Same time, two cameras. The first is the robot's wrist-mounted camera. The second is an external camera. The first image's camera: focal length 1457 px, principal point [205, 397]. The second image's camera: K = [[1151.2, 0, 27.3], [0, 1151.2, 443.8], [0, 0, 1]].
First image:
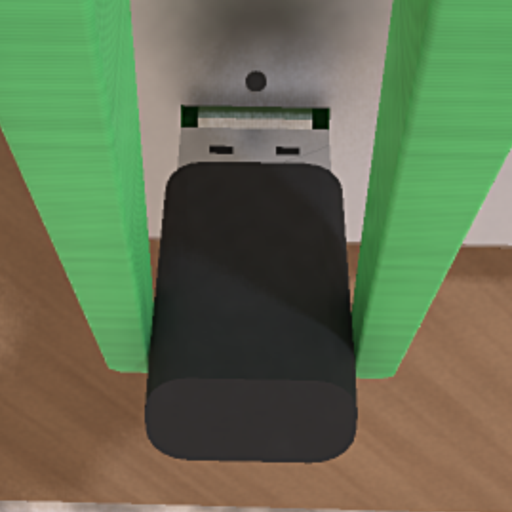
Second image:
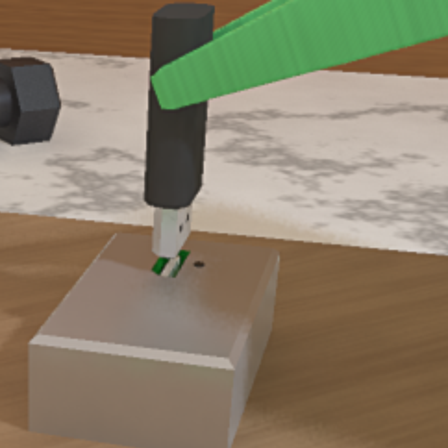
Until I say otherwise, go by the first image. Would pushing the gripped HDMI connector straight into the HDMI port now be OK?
Yes. It's lined up and straight, so slide it straight in.

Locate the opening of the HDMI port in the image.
[254, 129]

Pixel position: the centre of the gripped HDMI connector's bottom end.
[254, 147]

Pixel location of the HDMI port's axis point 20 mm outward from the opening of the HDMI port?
[252, 246]

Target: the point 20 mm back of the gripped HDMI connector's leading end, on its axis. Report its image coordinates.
[252, 269]

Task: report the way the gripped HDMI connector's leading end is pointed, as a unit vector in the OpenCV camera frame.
[0.03, -0.65, 0.76]

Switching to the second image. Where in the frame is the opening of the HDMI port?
[170, 262]

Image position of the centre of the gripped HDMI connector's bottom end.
[170, 244]

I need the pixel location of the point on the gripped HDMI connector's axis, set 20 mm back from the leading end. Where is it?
[177, 132]

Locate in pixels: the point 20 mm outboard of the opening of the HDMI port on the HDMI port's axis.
[176, 151]

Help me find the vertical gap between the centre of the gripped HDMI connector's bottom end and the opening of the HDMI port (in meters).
0.0033

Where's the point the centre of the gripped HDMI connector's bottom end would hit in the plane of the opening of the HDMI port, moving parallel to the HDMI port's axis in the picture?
[169, 262]

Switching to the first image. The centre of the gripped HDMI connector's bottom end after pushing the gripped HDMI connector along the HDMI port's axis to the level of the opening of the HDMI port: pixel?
[254, 130]
